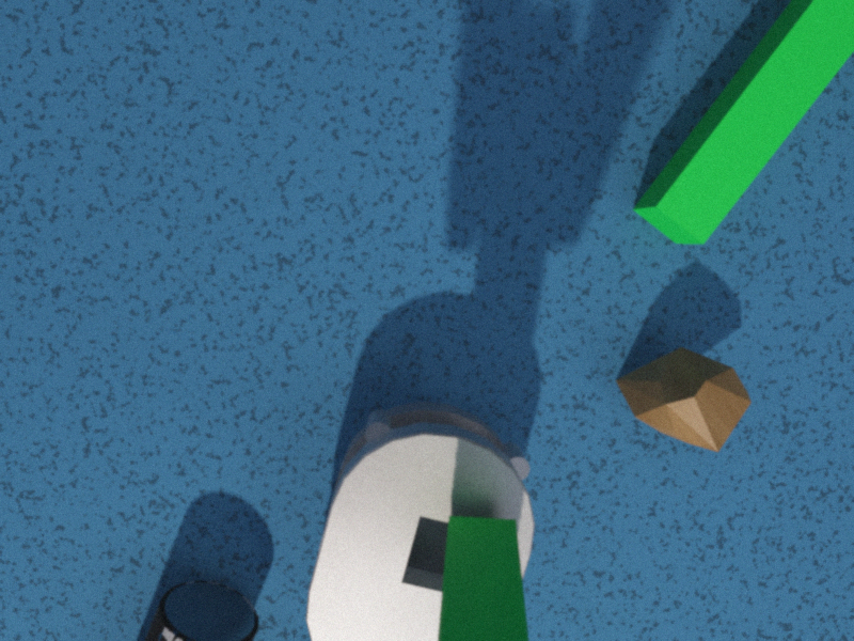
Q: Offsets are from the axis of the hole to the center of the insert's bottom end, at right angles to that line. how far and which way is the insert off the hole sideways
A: 7 mm right
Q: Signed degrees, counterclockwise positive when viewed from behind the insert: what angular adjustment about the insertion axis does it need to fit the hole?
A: -15
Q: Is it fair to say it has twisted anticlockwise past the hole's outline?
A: Yes
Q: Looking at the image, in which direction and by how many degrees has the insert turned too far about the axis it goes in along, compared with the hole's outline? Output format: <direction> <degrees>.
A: counterclockwise 15
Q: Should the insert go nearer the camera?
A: No
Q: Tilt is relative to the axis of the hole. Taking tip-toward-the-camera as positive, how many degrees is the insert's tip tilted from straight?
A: 3 degrees
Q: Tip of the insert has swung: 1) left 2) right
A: 2
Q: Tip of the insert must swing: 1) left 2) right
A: 1
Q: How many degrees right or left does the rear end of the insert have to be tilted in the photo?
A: 8° right.
